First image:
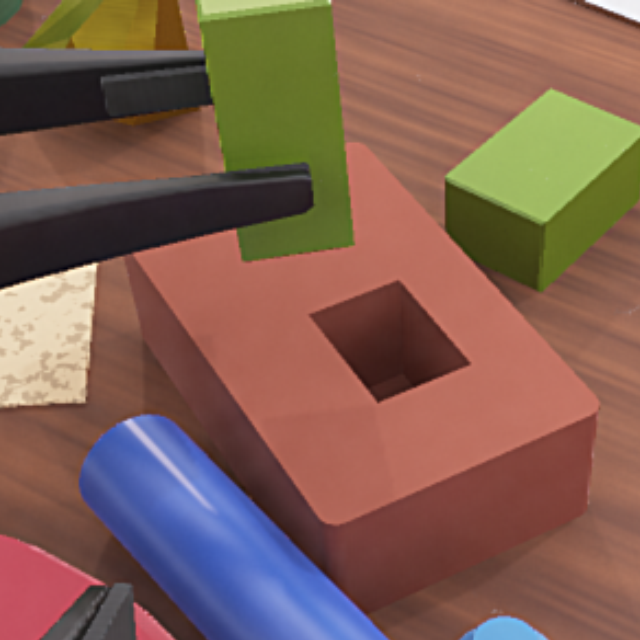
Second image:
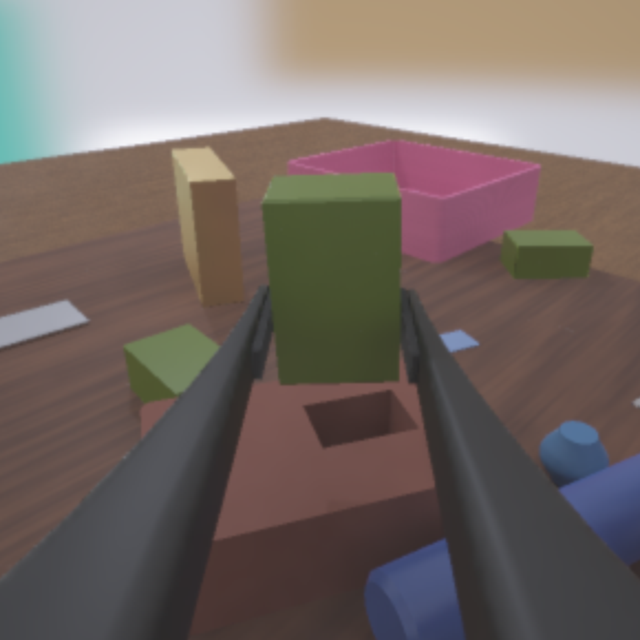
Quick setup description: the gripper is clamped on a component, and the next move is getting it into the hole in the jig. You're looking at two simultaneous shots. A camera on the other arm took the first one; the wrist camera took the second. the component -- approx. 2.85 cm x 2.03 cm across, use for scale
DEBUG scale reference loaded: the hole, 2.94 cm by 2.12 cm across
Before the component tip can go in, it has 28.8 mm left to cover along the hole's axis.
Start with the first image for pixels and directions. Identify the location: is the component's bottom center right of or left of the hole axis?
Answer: Left

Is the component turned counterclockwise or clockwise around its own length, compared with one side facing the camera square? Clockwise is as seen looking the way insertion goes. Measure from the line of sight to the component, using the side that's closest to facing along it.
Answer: Counterclockwise

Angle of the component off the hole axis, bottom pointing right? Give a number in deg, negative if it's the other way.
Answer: 1

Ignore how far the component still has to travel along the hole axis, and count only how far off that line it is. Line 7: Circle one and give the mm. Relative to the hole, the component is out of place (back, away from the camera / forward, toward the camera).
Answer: Back, away from the camera, 4.3 mm

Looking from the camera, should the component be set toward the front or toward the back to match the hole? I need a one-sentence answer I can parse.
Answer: It should be set toward the front.

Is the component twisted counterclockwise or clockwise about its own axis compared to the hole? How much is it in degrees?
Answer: Clockwise, 19°

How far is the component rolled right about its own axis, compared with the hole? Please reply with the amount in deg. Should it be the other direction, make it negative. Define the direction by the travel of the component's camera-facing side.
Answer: -19
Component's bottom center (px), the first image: (288, 210)
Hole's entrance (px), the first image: (388, 339)
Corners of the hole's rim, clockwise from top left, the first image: (308, 314), (399, 279), (472, 364), (377, 403)
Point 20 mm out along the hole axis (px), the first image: (384, 258)
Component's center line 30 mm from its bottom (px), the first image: (266, 55)
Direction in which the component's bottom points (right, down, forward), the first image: [0.02, 0.61, 0.79]
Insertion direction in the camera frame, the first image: [0.00, 0.58, 0.82]
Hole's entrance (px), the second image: (359, 416)
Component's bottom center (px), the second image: (339, 362)
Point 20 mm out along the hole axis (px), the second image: (361, 358)
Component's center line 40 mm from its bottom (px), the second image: (333, 208)
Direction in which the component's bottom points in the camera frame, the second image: [0.03, 0.89, 0.46]
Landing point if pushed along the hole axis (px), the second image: (338, 453)
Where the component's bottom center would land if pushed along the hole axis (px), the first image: (302, 330)

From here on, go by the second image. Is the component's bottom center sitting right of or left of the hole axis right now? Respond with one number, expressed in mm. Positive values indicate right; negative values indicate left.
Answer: -5.7
